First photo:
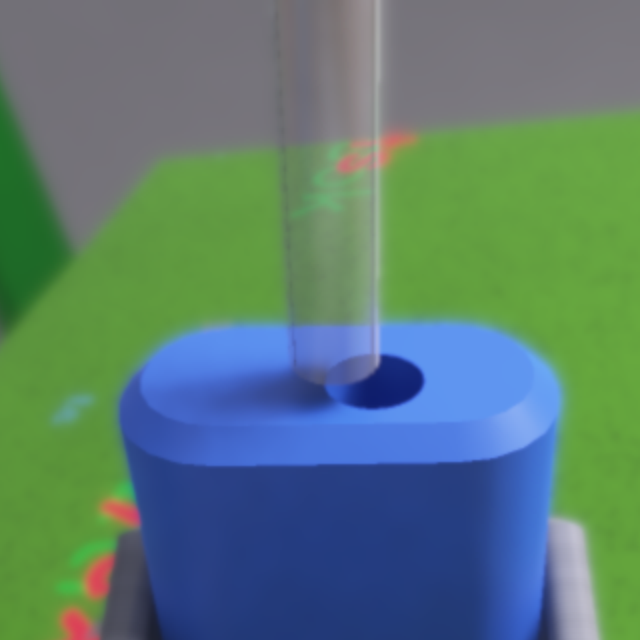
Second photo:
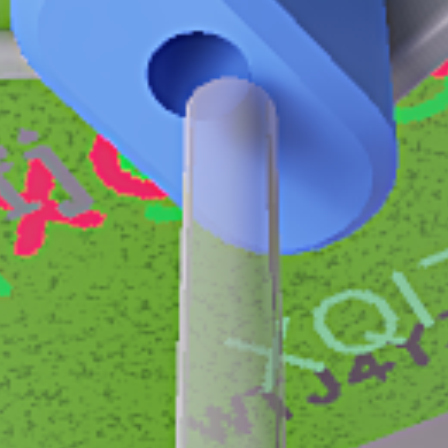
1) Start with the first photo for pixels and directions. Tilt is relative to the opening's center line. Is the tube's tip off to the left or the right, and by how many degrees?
The left, 1.6°
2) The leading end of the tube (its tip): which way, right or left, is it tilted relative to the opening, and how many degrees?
Left, 1.6°
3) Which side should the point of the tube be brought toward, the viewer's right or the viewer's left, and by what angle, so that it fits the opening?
The viewer's right, 1.6°
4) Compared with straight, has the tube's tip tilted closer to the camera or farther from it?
Farther from the camera.
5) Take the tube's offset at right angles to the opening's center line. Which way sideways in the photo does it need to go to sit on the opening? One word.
right
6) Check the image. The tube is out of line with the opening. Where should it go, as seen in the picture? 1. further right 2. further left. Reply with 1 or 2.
1
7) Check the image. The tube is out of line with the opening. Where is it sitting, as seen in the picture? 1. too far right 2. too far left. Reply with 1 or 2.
2
